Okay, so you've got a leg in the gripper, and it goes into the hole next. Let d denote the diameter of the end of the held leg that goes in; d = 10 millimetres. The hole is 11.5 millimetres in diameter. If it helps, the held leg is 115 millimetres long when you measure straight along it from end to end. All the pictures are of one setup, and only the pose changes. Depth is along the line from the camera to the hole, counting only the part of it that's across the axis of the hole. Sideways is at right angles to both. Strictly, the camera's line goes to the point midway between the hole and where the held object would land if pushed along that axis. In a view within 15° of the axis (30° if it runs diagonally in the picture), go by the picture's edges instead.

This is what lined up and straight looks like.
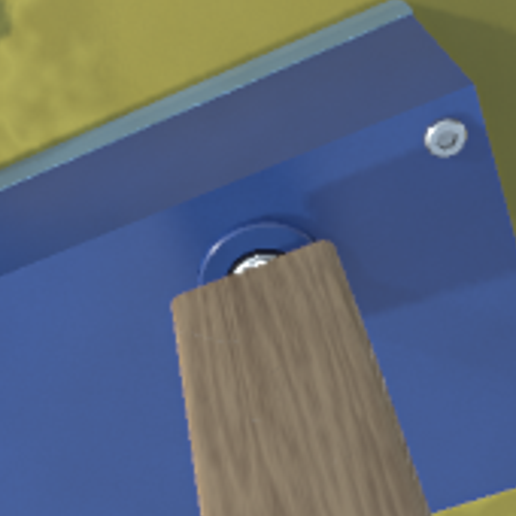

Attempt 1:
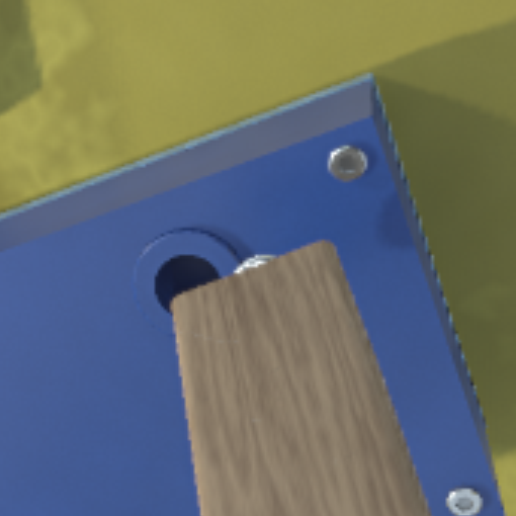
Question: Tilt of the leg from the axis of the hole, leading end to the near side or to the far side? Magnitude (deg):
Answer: 5.9° to the near side

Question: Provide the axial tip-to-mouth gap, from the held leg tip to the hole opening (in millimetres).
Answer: 13.7

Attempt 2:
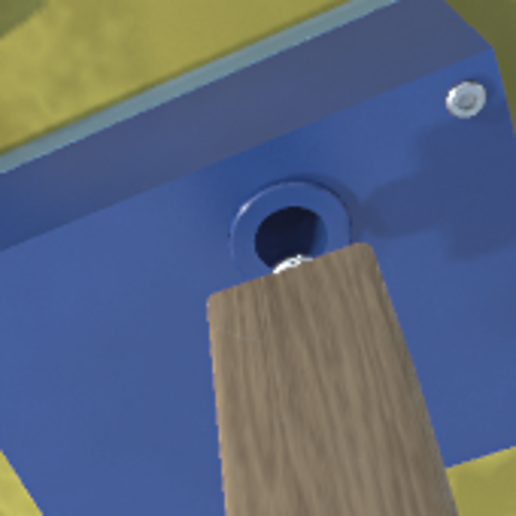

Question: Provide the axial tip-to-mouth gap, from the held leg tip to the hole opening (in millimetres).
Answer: 10.9

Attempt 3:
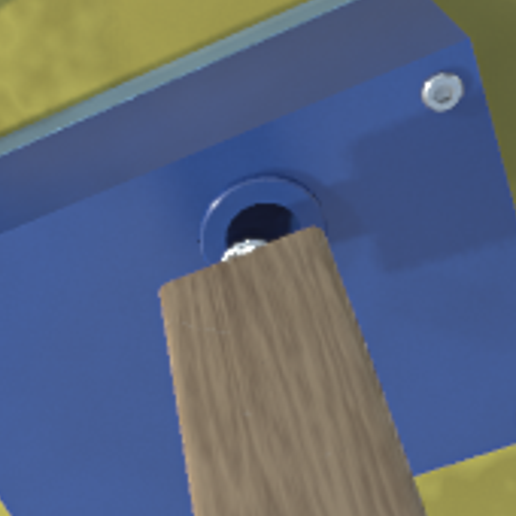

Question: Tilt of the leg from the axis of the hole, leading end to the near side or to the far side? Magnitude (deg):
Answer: 1.8° to the near side

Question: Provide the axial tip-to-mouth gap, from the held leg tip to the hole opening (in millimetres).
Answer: 6.4

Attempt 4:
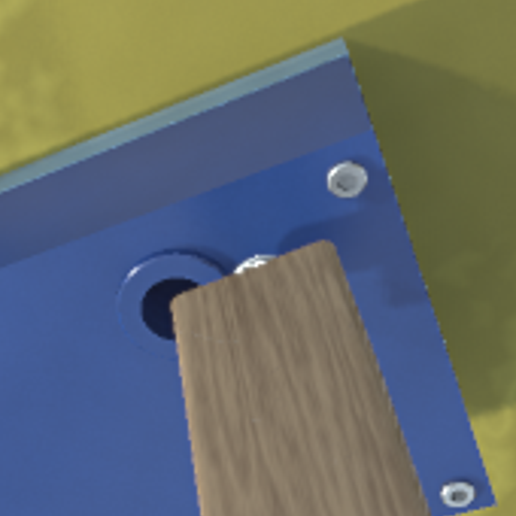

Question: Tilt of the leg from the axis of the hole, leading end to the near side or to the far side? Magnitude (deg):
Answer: 0.6° to the near side

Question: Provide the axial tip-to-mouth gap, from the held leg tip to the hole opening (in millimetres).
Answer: 2.9

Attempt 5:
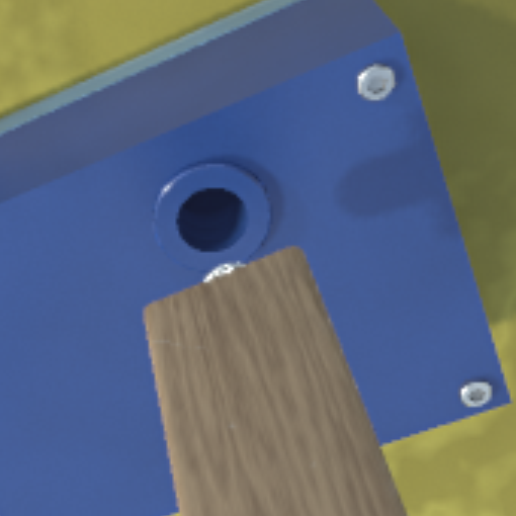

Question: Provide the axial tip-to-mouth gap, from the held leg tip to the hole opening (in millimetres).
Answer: 16.2

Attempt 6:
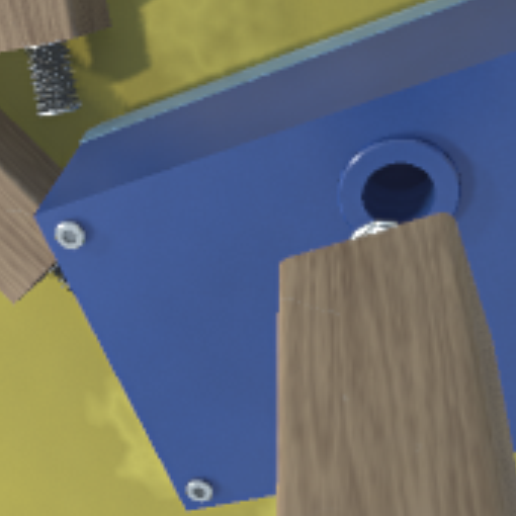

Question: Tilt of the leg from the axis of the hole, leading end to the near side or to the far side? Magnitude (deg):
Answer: 3.2° to the near side

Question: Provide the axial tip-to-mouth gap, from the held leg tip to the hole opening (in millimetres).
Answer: 22.4
